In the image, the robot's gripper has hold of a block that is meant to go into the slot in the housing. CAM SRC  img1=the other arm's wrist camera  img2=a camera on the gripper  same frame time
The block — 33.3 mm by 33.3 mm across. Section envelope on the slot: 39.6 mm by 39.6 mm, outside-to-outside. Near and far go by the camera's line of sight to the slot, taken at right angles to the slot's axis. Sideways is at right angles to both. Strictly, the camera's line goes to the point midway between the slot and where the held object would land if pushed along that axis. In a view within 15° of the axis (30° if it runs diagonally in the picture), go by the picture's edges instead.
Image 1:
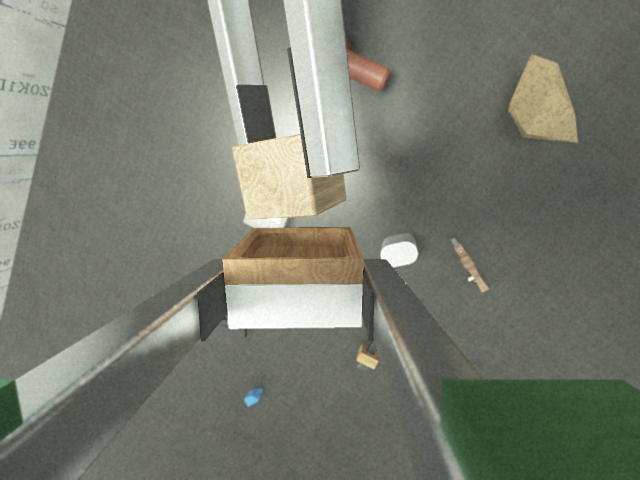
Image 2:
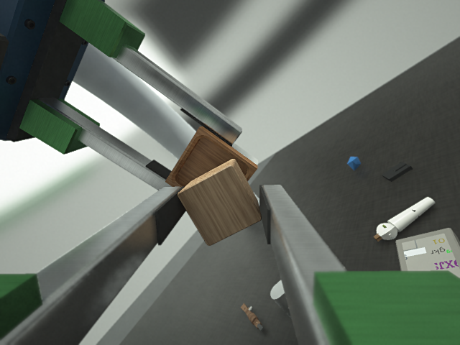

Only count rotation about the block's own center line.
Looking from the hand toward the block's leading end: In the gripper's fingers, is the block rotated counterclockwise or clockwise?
counterclockwise
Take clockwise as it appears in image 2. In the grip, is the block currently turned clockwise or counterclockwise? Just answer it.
counterclockwise
